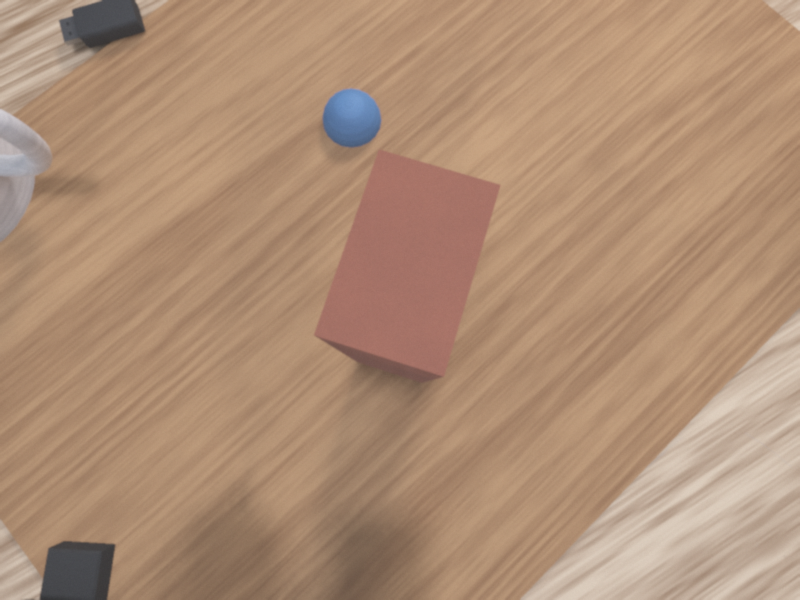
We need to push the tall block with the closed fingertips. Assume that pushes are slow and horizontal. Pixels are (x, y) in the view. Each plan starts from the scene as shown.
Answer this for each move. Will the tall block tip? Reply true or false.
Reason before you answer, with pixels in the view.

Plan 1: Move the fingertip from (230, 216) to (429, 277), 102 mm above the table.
Center of mass: (406, 300)
The push is 102 mm up, and the edge of the base is 16 mm past the center of mass.
Tipping takes table friction over about 0.2, and most tables have more.
Answer: true

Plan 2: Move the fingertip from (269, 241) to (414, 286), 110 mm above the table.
Center of mass: (406, 300)
The push is 110 mm up, and the edge of the base is 17 mm past the center of mass.
Tipping takes table friction over about 0.2, and most tables have more.
Answer: true
